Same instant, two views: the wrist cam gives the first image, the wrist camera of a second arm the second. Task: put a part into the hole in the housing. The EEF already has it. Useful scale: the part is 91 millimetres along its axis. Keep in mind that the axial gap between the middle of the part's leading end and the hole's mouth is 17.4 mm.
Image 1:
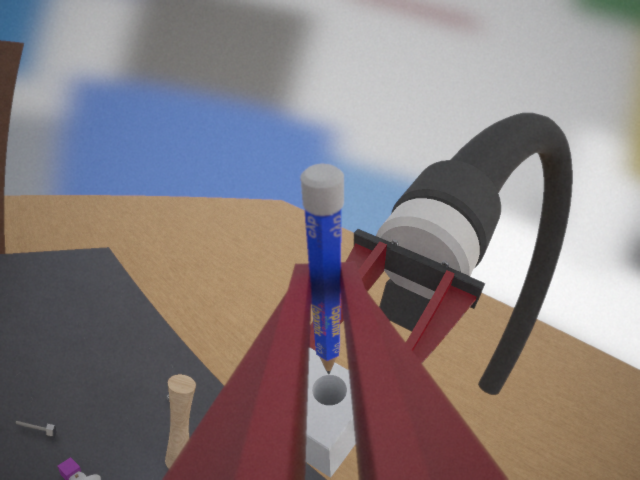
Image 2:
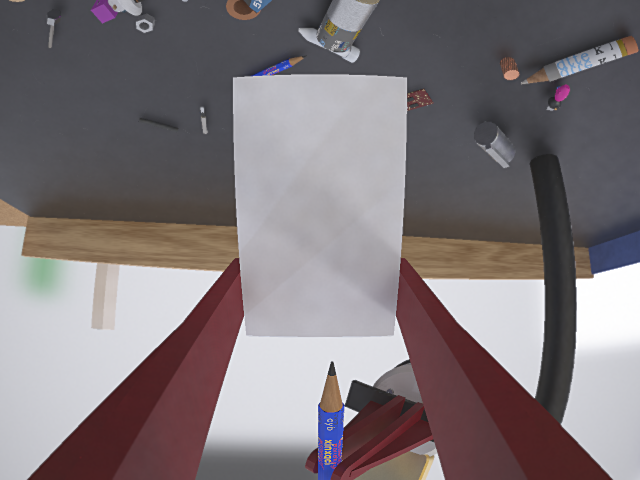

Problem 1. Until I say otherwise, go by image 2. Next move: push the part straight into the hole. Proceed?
Yes. It's lined up and straight, so push it straight in.
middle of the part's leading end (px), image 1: (328, 373)
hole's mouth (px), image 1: (329, 389)
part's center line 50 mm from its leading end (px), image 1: (326, 294)
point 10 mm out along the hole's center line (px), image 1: (329, 380)
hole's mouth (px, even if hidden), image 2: (332, 315)
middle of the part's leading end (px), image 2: (332, 362)
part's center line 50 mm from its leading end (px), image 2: (329, 459)
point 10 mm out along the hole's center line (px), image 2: (332, 343)
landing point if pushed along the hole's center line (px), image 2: (333, 314)
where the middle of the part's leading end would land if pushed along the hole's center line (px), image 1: (329, 390)
